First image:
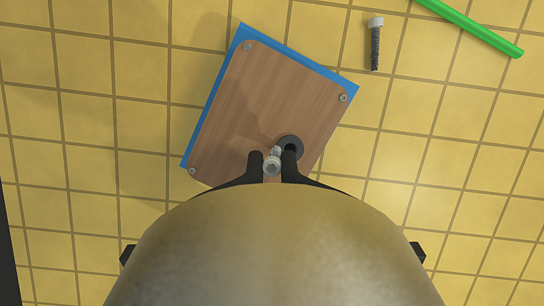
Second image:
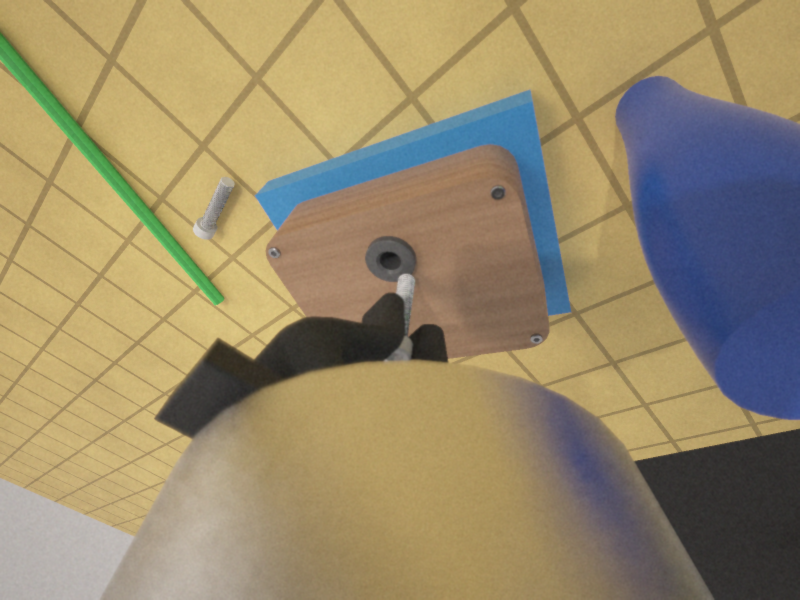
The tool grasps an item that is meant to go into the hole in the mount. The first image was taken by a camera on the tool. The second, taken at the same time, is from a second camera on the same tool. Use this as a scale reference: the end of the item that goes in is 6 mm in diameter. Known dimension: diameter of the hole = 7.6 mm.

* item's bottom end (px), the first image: x=276, y=149
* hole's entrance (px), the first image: x=290, y=149
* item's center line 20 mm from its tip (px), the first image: x=273, y=159
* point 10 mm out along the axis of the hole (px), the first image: x=291, y=154
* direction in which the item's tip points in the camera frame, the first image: [0.08, -0.26, 0.96]
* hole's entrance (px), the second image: x=389, y=262
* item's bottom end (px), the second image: x=406, y=280
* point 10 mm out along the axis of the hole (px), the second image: x=383, y=280
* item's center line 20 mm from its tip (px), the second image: x=400, y=322
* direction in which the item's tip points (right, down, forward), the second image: [0.11, -0.71, 0.70]
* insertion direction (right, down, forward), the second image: [0.17, -0.66, 0.73]
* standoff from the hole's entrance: 1 mm
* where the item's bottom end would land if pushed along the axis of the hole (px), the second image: x=407, y=277
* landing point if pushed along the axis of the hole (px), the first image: x=276, y=149
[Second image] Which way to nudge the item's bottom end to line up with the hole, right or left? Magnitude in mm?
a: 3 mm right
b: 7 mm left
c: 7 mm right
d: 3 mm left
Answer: b
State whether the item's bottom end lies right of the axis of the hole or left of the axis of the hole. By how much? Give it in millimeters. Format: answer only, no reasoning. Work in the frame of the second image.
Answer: 7 mm right
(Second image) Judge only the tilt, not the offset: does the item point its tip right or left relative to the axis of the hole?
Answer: left
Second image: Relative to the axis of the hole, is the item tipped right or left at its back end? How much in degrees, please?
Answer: 4° right
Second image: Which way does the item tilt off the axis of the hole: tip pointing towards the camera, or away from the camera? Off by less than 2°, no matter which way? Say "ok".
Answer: towards
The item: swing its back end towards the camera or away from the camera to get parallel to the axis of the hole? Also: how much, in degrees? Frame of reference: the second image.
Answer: 3° towards
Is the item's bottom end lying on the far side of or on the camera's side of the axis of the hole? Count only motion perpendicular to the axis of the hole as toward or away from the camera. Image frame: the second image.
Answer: far side
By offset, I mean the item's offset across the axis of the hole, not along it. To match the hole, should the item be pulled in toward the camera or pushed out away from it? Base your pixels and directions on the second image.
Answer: Pulled in
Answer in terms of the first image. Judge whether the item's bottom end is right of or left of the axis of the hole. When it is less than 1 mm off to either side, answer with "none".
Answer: left
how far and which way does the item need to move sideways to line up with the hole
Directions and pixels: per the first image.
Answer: 8 mm right
